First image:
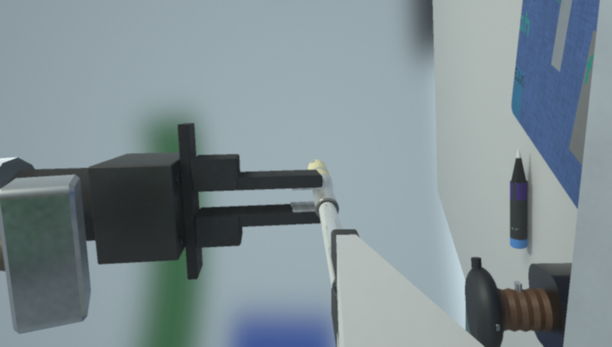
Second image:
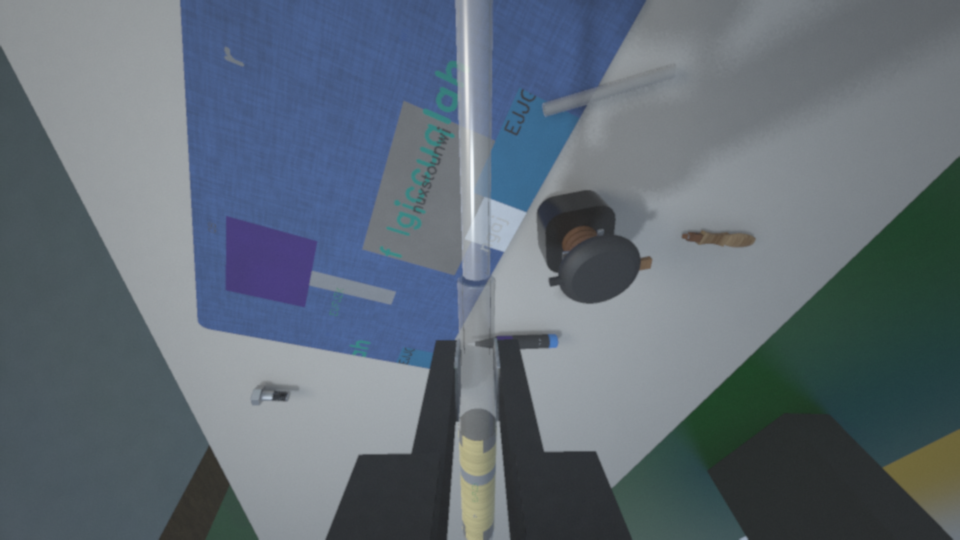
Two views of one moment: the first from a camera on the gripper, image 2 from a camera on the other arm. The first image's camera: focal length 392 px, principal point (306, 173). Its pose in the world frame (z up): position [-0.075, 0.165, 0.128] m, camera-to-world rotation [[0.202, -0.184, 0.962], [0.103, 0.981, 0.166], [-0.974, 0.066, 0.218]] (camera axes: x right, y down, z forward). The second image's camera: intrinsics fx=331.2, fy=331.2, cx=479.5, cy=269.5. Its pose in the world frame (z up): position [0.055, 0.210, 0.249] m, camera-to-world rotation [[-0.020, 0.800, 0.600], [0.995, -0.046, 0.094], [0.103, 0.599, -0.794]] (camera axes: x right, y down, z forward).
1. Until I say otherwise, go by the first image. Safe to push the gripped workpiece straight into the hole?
Yes. It's lined up and straight, so guide it straight in.
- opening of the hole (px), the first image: (327, 209)
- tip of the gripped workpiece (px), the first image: (327, 210)
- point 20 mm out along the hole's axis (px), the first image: (329, 220)
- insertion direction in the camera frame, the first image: [-0.01, -0.17, 0.99]
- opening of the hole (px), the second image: (476, 279)
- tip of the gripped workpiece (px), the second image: (476, 274)
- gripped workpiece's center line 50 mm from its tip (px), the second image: (475, 105)
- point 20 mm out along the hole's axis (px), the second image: (475, 220)
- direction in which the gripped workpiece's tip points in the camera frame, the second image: [0.00, 0.91, 0.42]
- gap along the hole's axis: 1.8 mm
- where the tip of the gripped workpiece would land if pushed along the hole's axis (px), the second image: (476, 279)
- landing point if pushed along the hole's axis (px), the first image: (327, 209)
